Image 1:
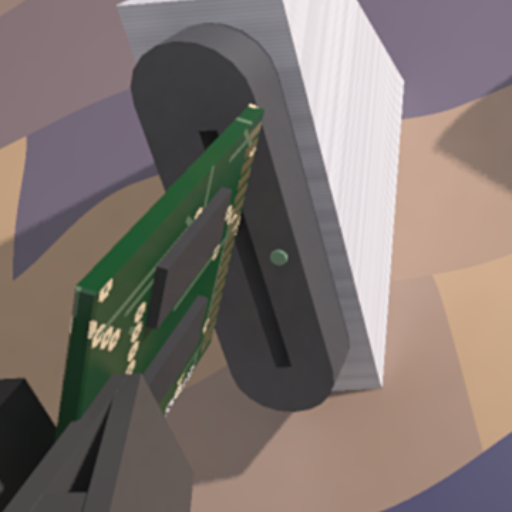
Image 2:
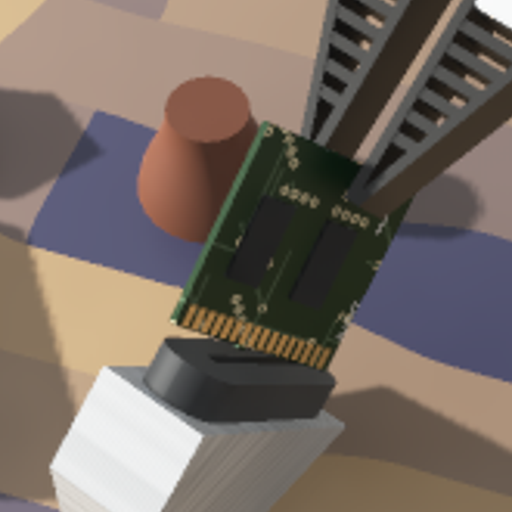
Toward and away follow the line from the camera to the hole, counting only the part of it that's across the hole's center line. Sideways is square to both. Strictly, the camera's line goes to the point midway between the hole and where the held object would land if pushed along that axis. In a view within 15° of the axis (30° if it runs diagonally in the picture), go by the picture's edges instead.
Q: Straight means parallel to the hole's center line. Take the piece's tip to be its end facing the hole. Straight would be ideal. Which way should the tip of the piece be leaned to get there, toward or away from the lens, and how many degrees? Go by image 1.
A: Toward the lens, 2°

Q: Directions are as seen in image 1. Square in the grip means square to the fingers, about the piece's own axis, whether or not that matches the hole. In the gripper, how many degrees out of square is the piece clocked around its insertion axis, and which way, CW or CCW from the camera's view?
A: 26° CW

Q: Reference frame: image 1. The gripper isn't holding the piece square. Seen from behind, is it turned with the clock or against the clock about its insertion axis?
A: It's turned with the clock.

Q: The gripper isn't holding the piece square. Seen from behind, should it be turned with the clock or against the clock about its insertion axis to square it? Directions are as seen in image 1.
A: It should be turned against the clock.

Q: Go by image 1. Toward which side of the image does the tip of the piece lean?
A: Left

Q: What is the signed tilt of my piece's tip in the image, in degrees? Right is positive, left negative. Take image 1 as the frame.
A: -2°

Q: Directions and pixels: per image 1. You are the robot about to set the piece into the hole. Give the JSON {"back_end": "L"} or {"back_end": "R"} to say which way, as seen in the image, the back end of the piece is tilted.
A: {"back_end": "R"}

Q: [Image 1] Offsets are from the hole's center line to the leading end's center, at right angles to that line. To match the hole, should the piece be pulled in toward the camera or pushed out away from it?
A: Pushed out

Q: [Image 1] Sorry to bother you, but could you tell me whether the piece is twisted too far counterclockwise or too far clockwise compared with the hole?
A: Clockwise

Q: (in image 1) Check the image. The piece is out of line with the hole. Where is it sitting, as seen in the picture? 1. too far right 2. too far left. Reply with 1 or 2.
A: 2
